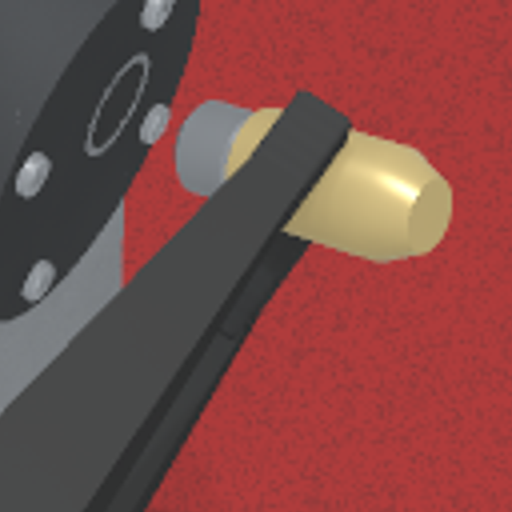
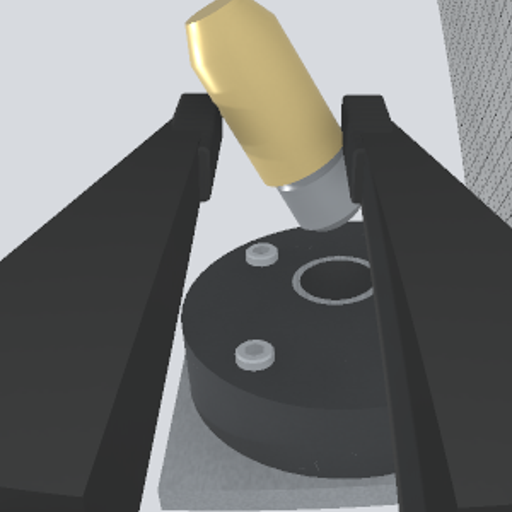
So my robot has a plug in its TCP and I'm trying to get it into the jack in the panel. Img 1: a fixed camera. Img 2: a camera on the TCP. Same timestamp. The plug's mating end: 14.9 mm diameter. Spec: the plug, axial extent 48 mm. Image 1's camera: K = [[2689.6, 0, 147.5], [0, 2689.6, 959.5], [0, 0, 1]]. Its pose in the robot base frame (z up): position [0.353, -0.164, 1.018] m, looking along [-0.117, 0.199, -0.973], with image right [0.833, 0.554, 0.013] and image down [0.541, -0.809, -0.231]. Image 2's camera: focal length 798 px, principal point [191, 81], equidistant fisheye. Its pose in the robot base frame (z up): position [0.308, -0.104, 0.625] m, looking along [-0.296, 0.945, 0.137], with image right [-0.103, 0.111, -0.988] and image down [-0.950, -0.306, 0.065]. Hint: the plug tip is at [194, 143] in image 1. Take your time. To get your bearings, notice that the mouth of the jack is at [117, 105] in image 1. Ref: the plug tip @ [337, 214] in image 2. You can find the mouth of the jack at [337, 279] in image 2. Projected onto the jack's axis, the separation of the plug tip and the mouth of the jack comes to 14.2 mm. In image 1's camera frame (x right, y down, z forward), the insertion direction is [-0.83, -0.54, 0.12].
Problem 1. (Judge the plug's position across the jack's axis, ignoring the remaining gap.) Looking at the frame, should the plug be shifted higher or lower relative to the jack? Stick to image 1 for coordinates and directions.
Lower
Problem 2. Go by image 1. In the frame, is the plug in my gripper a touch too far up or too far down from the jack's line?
up
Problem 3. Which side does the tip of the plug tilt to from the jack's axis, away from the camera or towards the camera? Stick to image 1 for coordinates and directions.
away
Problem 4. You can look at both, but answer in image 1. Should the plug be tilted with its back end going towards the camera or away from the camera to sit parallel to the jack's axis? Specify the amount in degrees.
away, 23 degrees
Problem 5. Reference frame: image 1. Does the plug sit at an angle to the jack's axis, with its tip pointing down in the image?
yes
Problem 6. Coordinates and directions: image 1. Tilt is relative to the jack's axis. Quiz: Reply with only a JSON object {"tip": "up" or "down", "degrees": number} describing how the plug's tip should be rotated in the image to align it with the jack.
{"tip": "up", "degrees": 11}
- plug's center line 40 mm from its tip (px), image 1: [389, 203]
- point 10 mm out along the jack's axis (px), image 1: [168, 136]
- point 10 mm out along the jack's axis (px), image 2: [336, 236]
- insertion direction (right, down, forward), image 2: [0.10, 0.95, 0.30]
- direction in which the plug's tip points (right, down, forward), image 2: [0.52, 0.83, 0.22]
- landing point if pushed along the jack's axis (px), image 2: [338, 275]
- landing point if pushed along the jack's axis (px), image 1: [122, 99]
